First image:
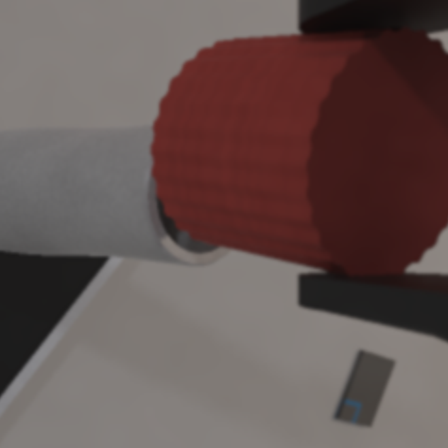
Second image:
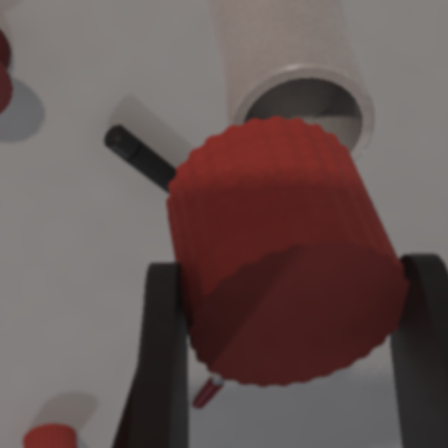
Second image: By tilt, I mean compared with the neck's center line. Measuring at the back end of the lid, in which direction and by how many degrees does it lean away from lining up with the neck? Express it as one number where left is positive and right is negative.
-6°
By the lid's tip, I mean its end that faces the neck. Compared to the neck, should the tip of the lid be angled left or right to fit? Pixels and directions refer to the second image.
Right.
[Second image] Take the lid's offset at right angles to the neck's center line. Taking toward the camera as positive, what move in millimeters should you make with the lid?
3 mm
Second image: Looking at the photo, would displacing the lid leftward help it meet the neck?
No
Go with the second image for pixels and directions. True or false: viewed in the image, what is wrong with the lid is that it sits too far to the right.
False
